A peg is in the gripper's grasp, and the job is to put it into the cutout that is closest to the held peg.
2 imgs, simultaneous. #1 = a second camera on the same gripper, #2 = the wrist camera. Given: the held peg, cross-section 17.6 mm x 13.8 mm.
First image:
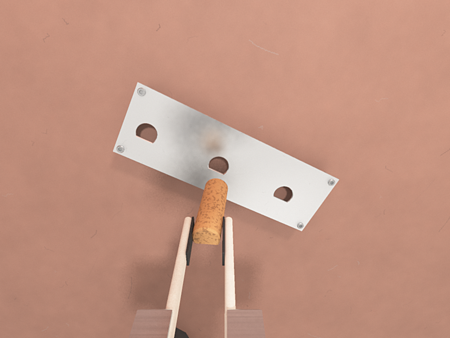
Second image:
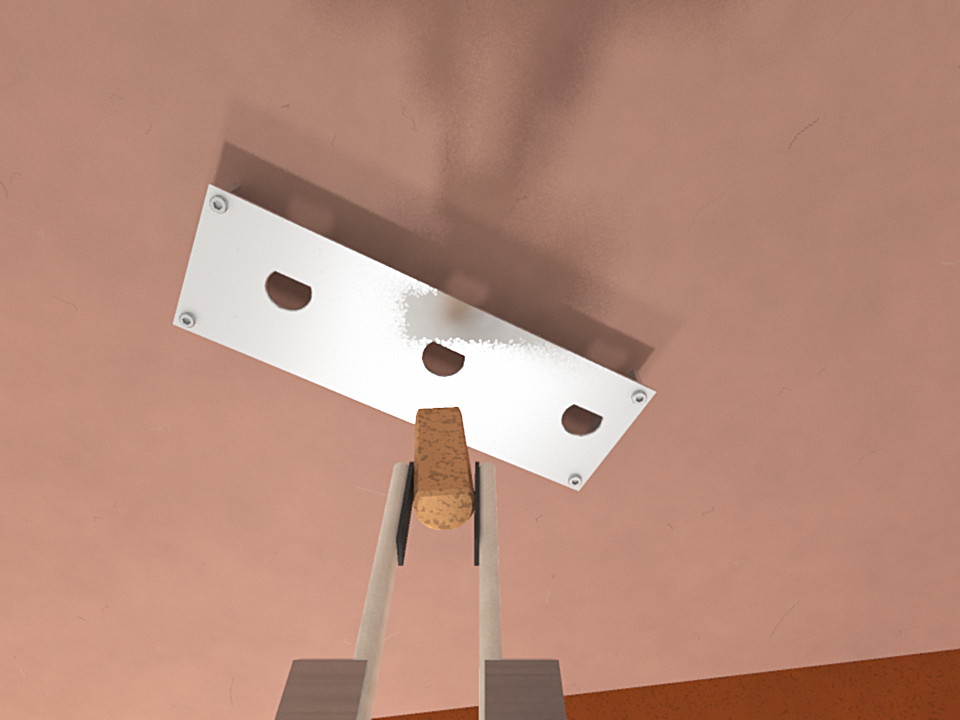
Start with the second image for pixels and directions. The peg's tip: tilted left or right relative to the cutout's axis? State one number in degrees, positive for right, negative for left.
-6
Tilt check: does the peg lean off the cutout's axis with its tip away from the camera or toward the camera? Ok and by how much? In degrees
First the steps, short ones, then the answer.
If it were straight, the peg would be seen about 36° from end-on
It's seen about 27° from end-on
Its tail end leans 36 - 27 = 9° toward the camera, so its tip points away from the camera
Final answer: Away, 9°
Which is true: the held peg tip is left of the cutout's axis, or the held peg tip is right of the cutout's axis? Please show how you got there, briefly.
Tip at (438, 417), cutout at (443, 358)
Gap along the axis ≈ 42.3 mm
Pushed straight in, it lands at (447, 360)
Its miss has a component of 4.2 px right
Scale that way ≈ 2.34 px/mm
Offset = 4.2 / 2.34 = 1.8 mm
Final answer: Right
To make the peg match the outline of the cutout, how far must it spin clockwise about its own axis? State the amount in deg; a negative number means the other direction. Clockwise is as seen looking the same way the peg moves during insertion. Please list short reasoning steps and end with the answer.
Across its tip, its midline runs from (418, 418) to (459, 416)
Matched to the cutout, that would run from (419, 410) to (457, 425)
So it's rolled about 27° counterclockwise
Final answer: +27
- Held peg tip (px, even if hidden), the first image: (216, 187)
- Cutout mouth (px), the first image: (218, 166)
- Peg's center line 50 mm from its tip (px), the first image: (206, 234)
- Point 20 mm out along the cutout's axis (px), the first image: (218, 175)
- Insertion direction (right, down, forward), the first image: [-0.03, -0.40, 0.92]
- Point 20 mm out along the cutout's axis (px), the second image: (439, 383)
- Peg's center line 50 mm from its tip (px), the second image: (444, 498)
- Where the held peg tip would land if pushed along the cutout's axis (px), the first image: (216, 165)
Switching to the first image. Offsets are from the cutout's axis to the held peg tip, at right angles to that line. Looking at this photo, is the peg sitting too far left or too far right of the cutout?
It's sitting too far left.
